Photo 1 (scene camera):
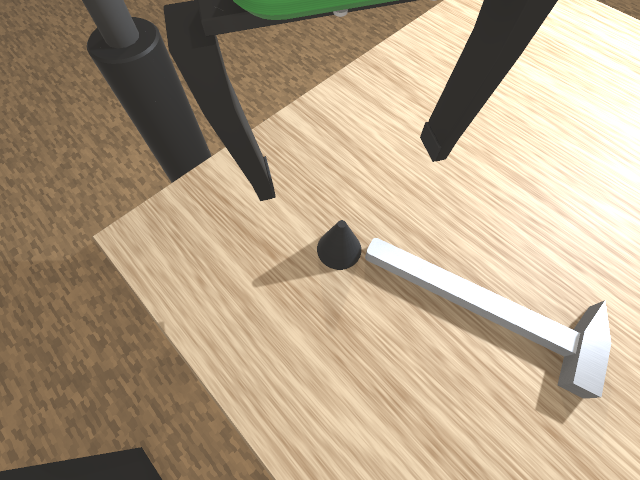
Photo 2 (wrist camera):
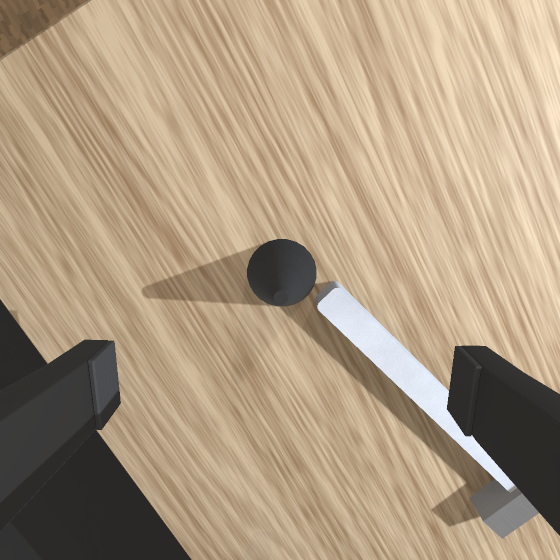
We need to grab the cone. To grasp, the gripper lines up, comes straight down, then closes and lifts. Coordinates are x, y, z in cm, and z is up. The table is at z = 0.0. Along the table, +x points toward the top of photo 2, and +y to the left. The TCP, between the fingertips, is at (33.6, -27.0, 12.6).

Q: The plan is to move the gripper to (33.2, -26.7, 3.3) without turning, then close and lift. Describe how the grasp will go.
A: It's held firmly, and lifts cleanly.

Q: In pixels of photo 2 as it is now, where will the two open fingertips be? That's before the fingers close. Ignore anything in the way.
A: (183, 296) and (374, 298)

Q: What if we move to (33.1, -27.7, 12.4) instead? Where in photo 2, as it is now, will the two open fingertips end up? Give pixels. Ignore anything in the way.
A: (142, 384) and (467, 390)

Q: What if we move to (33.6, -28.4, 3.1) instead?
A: (214, 288) and (405, 290)

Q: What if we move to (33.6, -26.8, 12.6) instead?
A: (110, 372) and (442, 377)

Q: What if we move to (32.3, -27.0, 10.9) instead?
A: (141, 383) and (427, 388)

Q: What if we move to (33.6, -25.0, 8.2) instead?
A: (110, 321) and (358, 325)
